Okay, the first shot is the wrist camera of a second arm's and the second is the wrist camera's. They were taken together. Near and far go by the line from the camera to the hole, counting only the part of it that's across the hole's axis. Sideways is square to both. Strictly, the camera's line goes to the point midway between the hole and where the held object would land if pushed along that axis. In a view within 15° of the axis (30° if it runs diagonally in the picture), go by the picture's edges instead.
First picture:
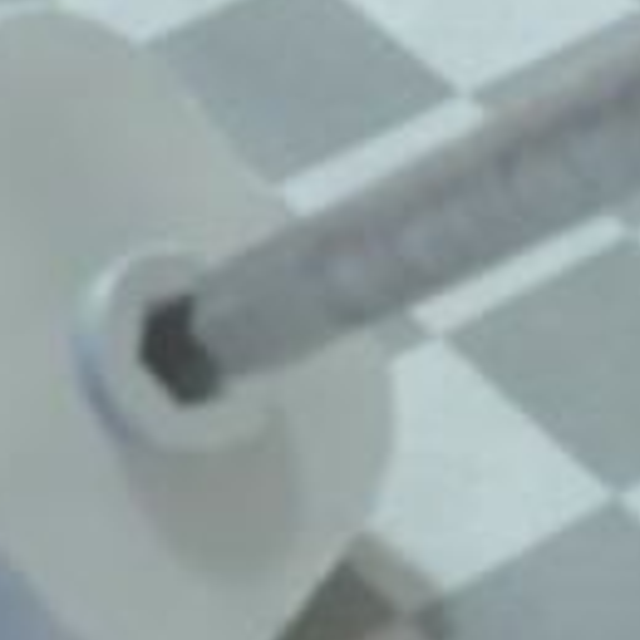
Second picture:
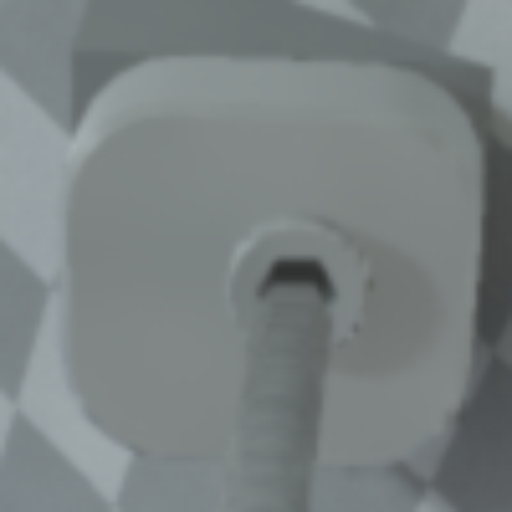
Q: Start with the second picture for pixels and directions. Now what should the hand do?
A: It's lined up and straight, so guide it straight in.
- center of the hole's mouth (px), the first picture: [188, 349]
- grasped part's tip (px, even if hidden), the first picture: [233, 325]
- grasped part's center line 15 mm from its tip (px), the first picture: [408, 236]
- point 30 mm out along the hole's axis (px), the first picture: [548, 163]
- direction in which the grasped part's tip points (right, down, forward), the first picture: [-0.55, 0.29, 0.78]
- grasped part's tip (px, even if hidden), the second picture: [293, 315]
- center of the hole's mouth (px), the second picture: [296, 294]
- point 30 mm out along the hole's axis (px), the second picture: [272, 453]
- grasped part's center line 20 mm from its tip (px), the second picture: [277, 421]
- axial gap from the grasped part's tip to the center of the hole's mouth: 4.3 mm
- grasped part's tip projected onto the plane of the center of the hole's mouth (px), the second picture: [296, 294]
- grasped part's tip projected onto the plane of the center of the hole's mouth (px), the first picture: [187, 349]
